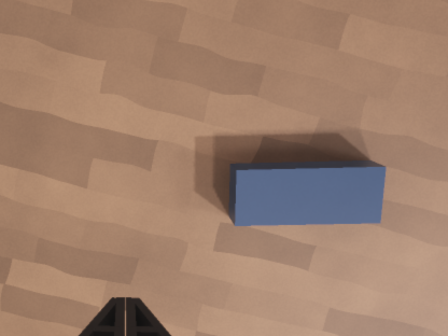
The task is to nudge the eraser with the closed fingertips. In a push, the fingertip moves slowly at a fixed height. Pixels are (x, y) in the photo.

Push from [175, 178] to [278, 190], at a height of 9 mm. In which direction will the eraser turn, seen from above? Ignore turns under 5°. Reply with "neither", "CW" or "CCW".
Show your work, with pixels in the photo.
In the photo, it goes mostly right.
The center of mass is at [303, 192].
The push's line passes through the center of mass.
Pushing right, through the center of mass, slides it with almost no turn.
Answer: neither
